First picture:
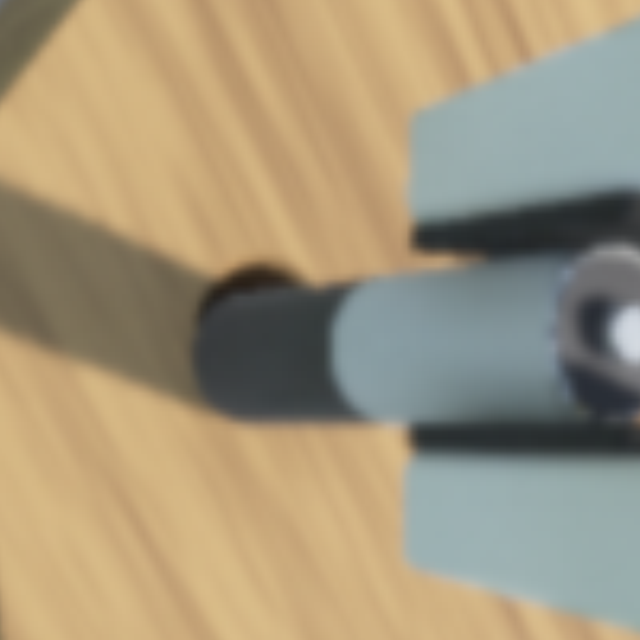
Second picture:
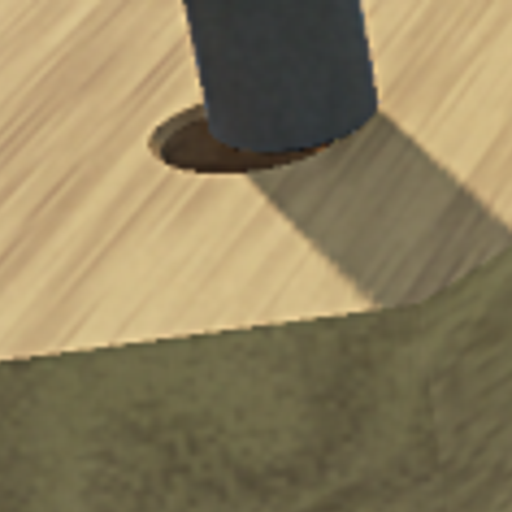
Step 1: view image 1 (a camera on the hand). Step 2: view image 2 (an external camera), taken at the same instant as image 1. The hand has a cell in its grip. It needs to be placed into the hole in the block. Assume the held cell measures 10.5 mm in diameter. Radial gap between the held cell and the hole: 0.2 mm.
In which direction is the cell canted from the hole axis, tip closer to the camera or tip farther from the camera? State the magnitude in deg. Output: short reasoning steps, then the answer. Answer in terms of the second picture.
If it were straight, the cell would be seen about 68° from end-on
It's seen about 67° from end-on
Its back end leans 68 - 67 = 1° closer to the camera, so its tip points farther from the camera
So: farther, 1°
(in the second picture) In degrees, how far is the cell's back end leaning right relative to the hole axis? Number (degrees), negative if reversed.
-2
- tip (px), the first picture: (247, 359)
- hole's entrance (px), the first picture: (263, 329)
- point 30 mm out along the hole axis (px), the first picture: (490, 324)
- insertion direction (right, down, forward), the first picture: [-0.59, -0.05, 0.80]
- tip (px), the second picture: (294, 119)
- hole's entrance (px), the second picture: (247, 131)
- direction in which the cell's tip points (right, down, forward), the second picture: [0.10, 0.77, 0.63]
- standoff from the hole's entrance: 0.3 mm
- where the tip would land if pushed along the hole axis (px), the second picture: (295, 124)
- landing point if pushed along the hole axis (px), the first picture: (245, 359)
